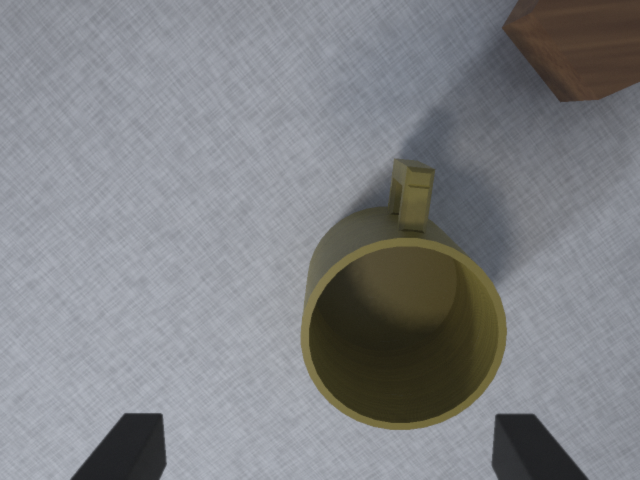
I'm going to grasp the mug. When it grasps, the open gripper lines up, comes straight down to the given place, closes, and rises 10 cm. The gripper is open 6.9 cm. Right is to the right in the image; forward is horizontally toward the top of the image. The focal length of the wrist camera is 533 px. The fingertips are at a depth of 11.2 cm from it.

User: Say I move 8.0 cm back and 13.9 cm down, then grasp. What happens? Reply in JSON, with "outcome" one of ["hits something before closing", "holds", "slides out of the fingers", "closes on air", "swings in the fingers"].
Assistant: {"outcome": "closes on air"}

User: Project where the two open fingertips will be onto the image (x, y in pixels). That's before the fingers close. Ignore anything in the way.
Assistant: (258, 418) and (396, 419)

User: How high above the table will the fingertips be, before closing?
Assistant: 5.3 cm
